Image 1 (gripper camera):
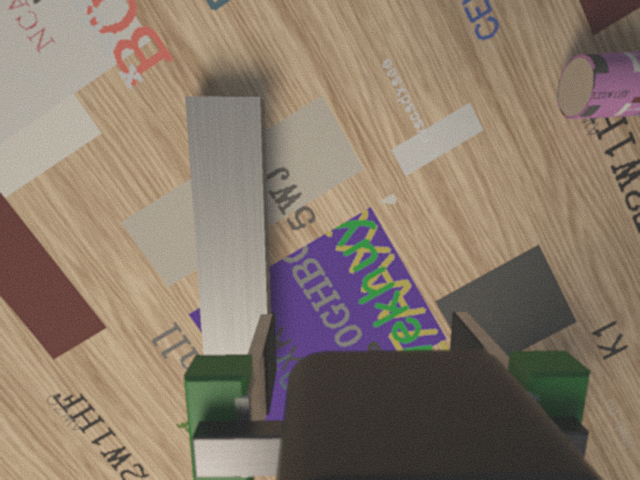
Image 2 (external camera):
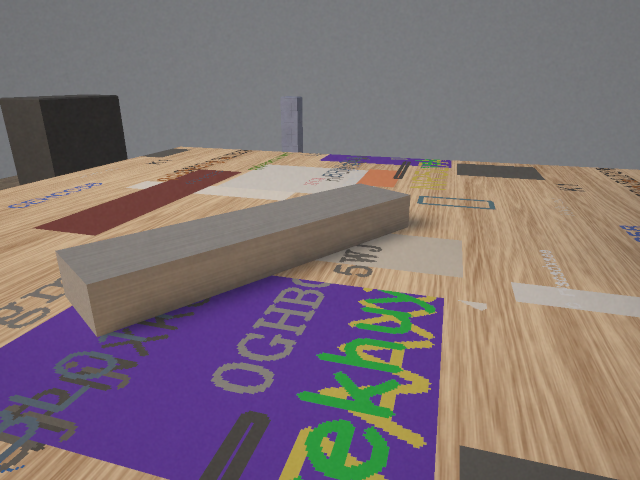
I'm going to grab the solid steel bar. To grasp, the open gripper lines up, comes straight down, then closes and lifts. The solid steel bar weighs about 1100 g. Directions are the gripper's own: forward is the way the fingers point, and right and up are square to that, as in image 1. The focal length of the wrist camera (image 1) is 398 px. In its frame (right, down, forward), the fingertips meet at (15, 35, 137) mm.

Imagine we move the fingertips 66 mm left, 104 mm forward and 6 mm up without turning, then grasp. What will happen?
It's held firmly, and lifts cleanly.

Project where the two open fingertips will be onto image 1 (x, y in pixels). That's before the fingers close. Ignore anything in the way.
(181, 251) and (282, 250)

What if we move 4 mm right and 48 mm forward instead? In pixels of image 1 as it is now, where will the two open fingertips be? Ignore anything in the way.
(293, 292) and (423, 291)
